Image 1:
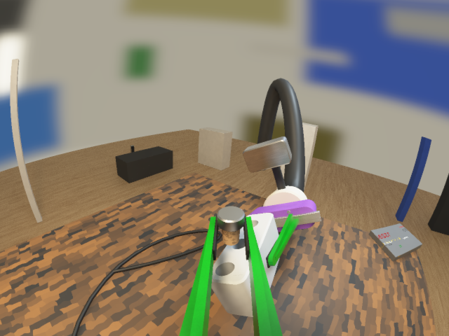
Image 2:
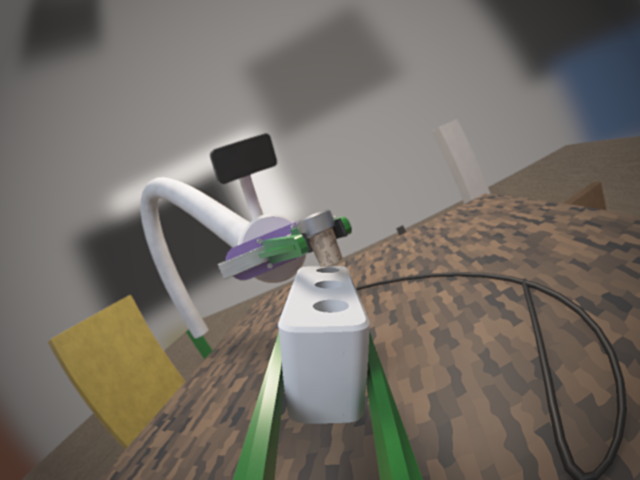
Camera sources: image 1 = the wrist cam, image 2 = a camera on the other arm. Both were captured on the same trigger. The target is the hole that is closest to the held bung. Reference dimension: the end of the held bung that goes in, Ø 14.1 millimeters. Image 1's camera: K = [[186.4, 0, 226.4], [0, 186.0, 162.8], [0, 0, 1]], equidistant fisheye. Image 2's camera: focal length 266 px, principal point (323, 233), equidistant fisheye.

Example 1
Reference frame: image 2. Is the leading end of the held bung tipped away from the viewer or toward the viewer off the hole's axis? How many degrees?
2° toward

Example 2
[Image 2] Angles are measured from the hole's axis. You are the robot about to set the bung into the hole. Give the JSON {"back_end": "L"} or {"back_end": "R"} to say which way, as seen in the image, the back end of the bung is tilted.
{"back_end": "L"}

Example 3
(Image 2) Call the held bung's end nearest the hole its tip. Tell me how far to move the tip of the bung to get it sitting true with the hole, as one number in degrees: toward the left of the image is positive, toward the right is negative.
21°

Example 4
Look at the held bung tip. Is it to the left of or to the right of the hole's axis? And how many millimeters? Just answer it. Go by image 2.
2 mm right

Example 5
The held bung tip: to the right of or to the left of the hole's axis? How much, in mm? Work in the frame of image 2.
2 mm right

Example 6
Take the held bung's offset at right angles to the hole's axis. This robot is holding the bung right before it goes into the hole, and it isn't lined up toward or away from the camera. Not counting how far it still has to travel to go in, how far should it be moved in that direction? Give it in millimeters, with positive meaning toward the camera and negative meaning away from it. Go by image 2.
+7 mm

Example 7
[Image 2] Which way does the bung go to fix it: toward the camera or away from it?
Toward the camera, 7 mm.
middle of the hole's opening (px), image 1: (239, 243)
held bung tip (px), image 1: (230, 239)
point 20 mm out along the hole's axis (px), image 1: (232, 224)
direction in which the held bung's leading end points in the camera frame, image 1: [0.01, 0.94, 0.35]
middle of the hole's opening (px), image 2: (328, 284)
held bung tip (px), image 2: (331, 262)
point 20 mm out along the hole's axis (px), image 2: (328, 245)
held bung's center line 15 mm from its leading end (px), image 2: (320, 236)
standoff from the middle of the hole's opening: 10 mm
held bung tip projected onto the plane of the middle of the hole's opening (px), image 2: (331, 280)
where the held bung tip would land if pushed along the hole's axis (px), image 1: (234, 249)

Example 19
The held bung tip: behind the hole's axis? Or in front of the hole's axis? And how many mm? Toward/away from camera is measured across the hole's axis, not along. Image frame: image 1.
5 mm in front

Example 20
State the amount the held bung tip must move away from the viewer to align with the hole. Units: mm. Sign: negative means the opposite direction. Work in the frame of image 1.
5
